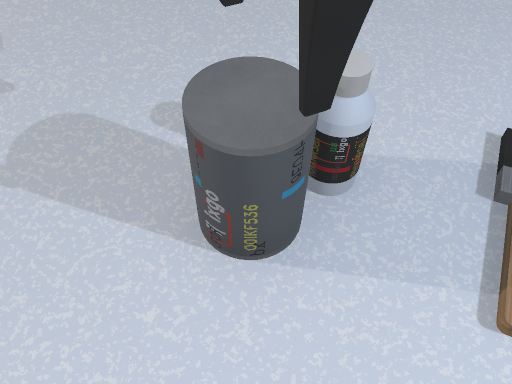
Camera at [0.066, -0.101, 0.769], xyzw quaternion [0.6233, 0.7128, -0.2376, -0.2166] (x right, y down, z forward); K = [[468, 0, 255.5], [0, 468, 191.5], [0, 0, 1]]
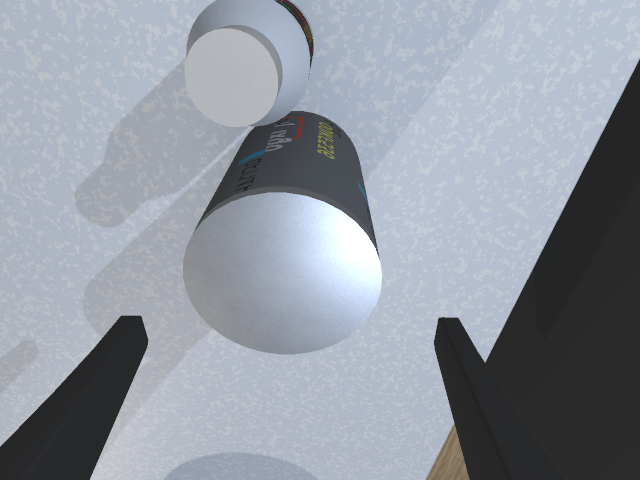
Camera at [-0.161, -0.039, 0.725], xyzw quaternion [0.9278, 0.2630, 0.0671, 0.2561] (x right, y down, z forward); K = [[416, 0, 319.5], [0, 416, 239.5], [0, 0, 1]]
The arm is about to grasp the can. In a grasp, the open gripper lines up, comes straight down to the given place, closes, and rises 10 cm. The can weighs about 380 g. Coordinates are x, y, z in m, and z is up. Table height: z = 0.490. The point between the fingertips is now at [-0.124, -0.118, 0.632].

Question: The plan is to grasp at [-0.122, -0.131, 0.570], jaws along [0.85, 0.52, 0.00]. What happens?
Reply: It's held firmly, and lifts cleanly.
